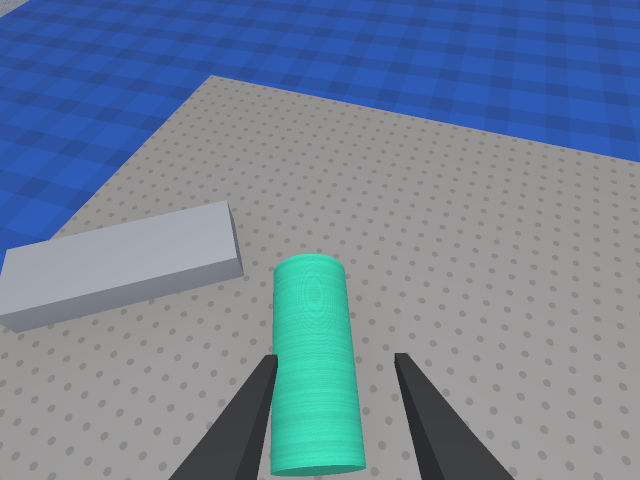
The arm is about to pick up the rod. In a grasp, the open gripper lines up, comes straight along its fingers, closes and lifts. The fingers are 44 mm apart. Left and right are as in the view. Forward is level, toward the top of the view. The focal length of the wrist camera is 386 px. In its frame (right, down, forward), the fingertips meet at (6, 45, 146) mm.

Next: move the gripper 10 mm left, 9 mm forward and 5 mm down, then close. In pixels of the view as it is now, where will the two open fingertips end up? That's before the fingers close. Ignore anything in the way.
(257, 341) and (366, 339)

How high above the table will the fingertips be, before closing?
38 mm

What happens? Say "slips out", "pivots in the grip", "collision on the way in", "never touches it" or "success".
never touches it

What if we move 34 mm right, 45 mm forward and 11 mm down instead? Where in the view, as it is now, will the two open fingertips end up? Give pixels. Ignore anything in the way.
(358, 269) and (453, 267)

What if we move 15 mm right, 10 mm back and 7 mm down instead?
(318, 392) and (436, 391)

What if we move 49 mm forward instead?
(284, 252) and (382, 249)

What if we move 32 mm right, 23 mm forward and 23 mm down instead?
(356, 325) and (453, 323)
